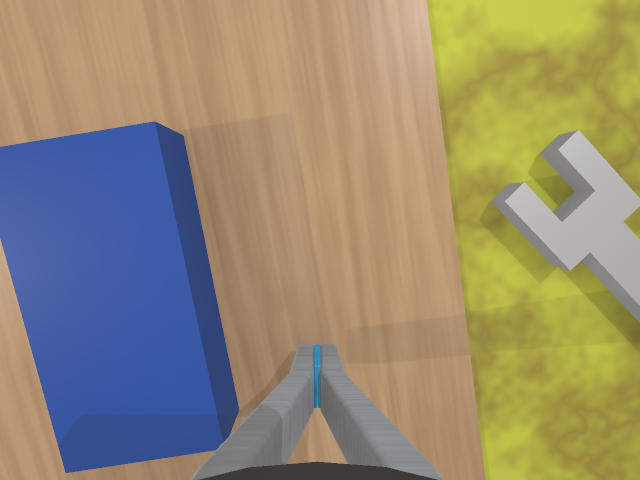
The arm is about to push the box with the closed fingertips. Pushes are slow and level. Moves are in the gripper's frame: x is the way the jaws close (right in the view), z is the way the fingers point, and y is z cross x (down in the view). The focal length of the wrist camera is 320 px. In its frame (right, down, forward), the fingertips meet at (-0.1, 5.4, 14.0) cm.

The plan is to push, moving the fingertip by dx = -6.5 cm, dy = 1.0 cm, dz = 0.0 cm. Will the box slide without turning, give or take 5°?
No.
